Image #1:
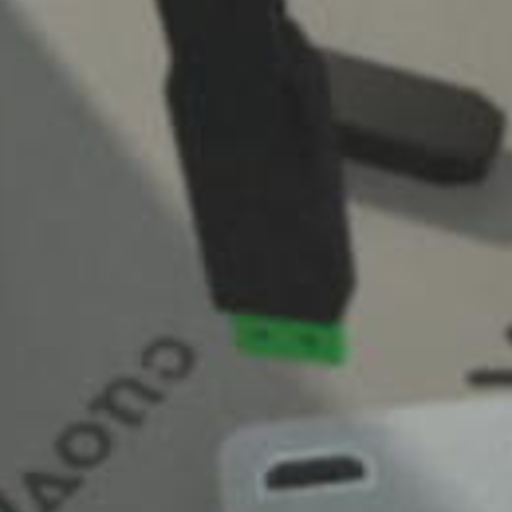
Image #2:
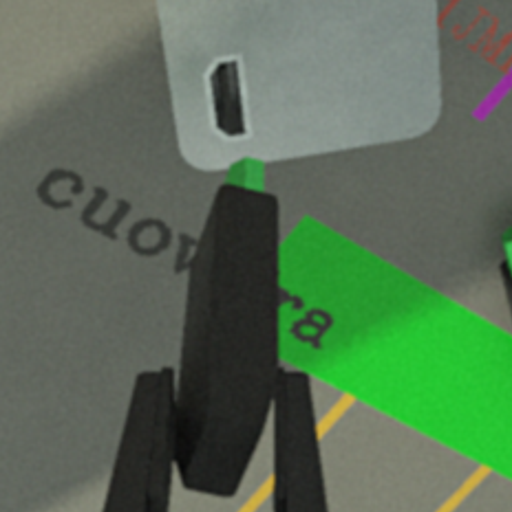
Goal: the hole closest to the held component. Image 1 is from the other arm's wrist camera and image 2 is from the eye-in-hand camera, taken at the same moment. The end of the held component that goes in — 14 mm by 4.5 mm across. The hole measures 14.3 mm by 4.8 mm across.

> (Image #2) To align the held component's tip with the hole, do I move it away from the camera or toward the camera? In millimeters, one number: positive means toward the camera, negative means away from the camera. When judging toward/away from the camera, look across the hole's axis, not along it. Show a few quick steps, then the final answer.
Image #2: tip at (235, 192), hole at (227, 99)
Image #1: tip at (294, 348), hole at (314, 471)
Let g be the gap along the axis, d the offset away from image #2's camera, and s the offset to the right in image #2
s ≈ -1.9 mm
In image #2 it looks 13.7 mm out along the axis: 0.47 g + 0.88 d + 0.01 s = 13.7
In image #1 it looks 15.8 mm out along the axis: 0.54 g - 0.12 d - 0.84 s = 15.8
Solving: g = 26.6 mm, d = 1.4 mm
Answer: 1.4

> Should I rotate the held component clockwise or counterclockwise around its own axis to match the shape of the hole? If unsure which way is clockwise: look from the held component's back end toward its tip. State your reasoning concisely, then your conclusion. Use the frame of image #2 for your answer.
Across its tip, its midline runs from (220, 189) to (250, 196)
Matched to the hole, that would run from (220, 194) to (250, 191)
So it's rolled about 23° clockwise
Answer: Counterclockwise

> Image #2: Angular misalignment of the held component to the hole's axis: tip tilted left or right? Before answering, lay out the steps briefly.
Tip at (235, 192)
30 mm back along its center line: (227, 341)
If it were straight, that would be at (263, 323)
The difference has a component of 38.7 px left
At about 8.15 px/mm, that's 38.7 / 8.15 = 4.7 mm
Its back end leans asin(4.7 / 30) = 9° that way, so its tip points right
Answer: Right

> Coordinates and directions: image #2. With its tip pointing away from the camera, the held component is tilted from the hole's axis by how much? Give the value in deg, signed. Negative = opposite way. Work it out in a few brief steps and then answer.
If it were straight, the held component would be seen about 33° from end-on
It's seen about 37° from end-on
Its back end leans 37 - 33 = 4° away from the camera, so its tip points toward the camera
Answer: -4

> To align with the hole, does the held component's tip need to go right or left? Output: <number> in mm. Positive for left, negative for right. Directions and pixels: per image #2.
-1.9

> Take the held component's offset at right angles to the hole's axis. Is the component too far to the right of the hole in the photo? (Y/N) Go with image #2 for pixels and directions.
N
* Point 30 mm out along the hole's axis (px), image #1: (307, 343)
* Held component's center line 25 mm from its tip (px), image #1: (266, 196)
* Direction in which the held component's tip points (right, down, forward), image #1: [0.08, 0.65, 0.76]
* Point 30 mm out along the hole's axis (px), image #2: (249, 194)
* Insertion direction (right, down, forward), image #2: [-0.15, -0.38, 0.91]
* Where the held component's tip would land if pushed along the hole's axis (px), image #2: (217, 109)
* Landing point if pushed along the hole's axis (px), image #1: (302, 462)
